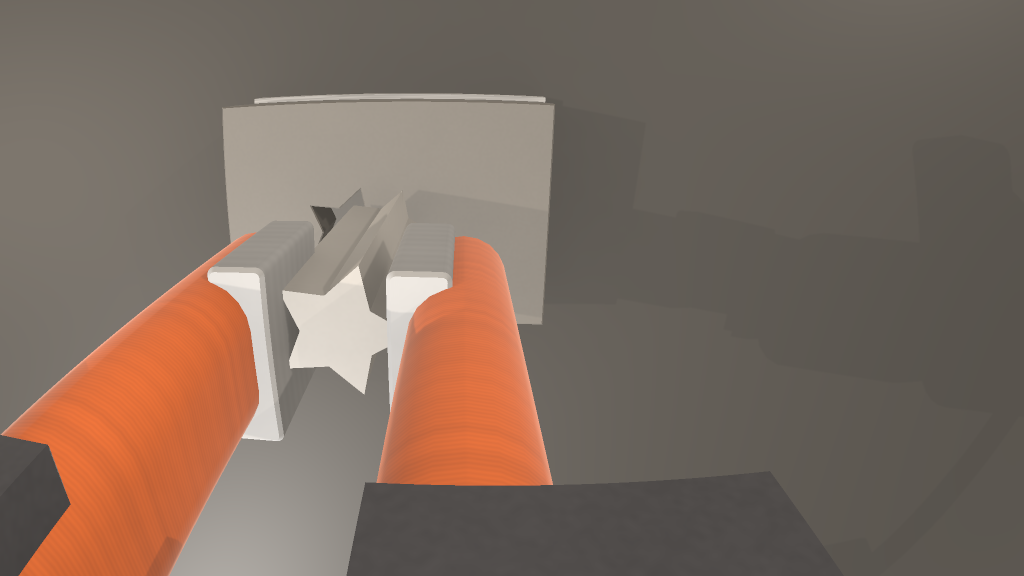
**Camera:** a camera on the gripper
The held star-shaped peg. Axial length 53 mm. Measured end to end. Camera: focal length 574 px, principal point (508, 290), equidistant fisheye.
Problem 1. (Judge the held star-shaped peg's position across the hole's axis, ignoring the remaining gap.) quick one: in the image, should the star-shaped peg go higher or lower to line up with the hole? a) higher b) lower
b

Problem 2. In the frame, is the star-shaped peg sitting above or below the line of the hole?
Above

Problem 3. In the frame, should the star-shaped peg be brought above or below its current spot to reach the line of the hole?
Below

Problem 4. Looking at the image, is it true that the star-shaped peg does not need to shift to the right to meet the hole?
Yes

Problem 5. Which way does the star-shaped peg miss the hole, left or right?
right

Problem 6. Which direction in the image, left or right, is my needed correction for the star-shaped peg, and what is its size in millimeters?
Left, 9.6 mm
